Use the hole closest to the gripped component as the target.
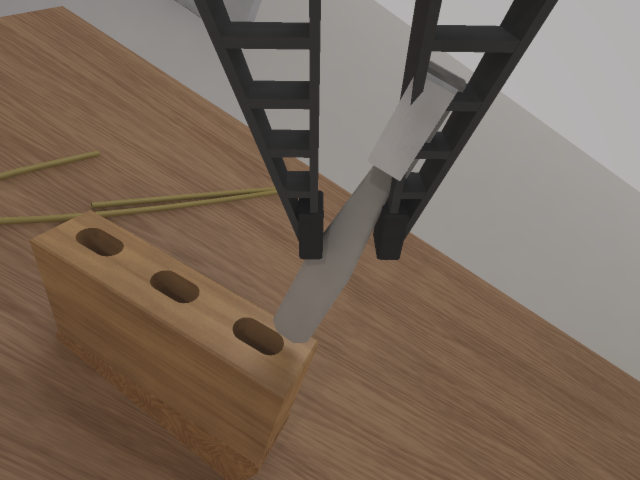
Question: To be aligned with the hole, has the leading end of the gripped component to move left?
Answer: Yes
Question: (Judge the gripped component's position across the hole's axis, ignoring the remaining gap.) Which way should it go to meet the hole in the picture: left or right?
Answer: Left
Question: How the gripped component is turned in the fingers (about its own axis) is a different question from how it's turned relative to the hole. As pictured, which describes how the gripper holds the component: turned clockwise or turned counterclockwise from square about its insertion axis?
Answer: It's held turned clockwise from square.
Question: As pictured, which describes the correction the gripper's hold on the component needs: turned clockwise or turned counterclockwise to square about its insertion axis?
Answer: It needs to be turned counterclockwise.
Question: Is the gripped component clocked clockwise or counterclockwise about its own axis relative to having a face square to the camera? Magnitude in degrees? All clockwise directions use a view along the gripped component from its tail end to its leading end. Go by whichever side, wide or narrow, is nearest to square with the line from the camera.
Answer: Clockwise, 3 degrees
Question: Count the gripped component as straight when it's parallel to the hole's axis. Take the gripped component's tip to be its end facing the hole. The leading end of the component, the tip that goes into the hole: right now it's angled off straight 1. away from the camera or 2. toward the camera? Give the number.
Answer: 2
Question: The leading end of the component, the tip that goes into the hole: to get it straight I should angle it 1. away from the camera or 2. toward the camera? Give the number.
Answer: 1
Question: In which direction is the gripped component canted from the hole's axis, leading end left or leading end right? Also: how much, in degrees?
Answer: Left, 9 degrees
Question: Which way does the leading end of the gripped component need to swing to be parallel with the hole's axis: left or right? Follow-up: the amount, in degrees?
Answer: Right, 9 degrees
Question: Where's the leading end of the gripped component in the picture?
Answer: [287, 334]
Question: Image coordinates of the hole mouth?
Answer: [258, 335]
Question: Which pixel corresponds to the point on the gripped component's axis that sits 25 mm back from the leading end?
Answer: [313, 291]
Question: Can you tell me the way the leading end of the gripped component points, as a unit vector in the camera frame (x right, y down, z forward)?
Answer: [-0.40, 0.72, 0.57]
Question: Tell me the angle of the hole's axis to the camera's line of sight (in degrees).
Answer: 35 degrees
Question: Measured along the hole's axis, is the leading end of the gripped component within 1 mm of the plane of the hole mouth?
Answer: No
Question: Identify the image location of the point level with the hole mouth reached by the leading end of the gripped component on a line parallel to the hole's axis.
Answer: [284, 343]
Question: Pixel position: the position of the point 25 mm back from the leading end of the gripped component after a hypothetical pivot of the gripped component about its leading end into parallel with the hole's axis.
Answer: [301, 290]
